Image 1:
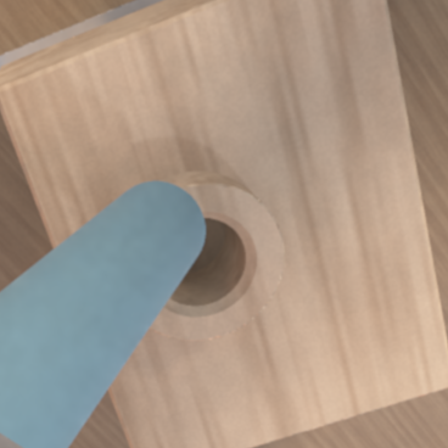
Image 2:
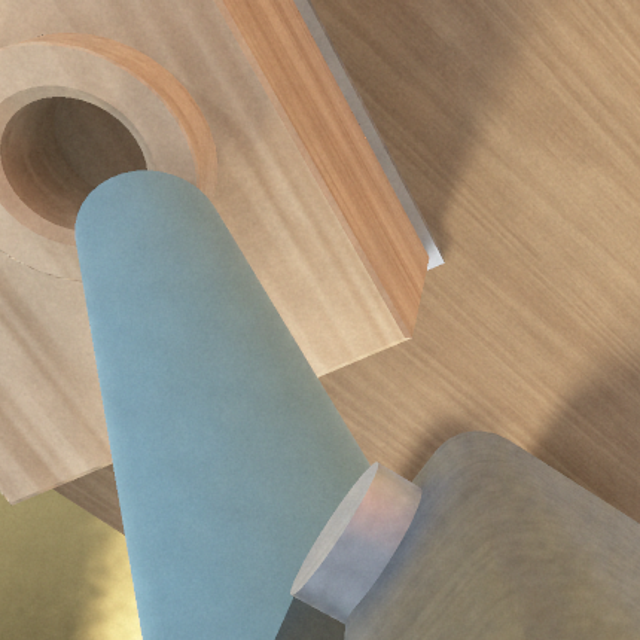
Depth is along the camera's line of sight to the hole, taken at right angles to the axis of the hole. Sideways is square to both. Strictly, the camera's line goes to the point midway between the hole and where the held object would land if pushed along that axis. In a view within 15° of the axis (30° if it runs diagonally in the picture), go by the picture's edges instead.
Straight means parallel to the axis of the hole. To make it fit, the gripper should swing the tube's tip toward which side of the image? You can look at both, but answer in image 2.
Right
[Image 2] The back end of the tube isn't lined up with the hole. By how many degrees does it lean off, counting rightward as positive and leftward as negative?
+22°
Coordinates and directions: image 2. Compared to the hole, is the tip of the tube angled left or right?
Left.
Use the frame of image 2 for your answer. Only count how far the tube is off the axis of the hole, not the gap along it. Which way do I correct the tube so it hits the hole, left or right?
left
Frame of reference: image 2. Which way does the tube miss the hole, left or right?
right
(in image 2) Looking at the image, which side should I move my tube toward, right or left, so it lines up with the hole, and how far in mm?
Left, 11.5 mm
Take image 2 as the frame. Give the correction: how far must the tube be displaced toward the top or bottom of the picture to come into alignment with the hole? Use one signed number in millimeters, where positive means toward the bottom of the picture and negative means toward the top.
-10.1 mm
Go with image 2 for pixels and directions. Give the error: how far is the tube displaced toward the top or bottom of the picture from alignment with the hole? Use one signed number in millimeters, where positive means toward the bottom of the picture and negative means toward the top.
+10.1 mm
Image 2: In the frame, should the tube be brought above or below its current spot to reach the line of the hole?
Above
